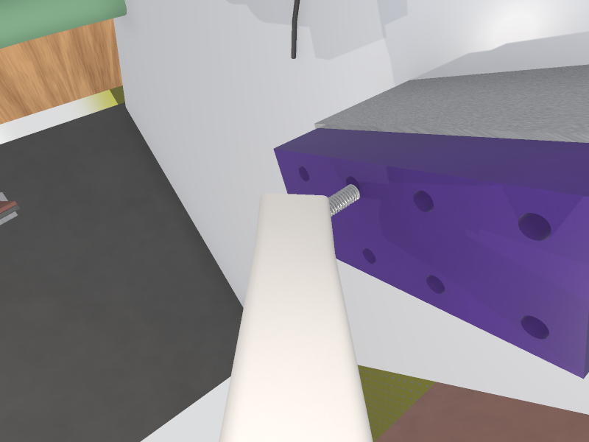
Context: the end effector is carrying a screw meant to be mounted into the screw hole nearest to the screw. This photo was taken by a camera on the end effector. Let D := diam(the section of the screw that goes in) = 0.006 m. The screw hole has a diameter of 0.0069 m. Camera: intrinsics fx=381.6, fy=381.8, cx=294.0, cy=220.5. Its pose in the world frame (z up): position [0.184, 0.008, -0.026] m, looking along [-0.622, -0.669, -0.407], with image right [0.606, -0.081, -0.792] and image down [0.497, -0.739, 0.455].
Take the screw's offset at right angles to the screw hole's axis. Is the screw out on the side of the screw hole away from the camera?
No
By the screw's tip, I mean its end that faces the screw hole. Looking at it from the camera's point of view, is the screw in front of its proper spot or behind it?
front
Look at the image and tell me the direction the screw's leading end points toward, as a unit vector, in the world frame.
[0.03, 0.09, -1.00]
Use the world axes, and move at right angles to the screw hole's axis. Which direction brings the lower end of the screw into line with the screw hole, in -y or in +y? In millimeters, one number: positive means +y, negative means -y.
0.5
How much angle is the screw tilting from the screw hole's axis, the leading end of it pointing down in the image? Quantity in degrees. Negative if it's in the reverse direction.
-2.2
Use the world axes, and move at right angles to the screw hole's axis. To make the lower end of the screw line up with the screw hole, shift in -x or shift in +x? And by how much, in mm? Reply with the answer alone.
-x, 2.4 mm
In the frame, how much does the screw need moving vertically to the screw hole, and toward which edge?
2.1 mm, toward the top edge
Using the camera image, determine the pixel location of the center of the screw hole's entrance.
[352, 185]
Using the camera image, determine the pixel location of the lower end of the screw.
[354, 191]
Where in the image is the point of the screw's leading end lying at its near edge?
[358, 189]
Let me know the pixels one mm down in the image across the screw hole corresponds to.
2.9
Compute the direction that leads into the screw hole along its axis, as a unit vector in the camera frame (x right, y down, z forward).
[0.79, -0.46, 0.41]
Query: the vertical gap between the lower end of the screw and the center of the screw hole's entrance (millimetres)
1.5 mm
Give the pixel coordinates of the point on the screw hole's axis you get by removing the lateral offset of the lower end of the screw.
[349, 187]
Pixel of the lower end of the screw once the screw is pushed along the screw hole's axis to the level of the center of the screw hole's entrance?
[357, 189]
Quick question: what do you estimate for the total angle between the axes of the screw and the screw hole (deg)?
5.3°
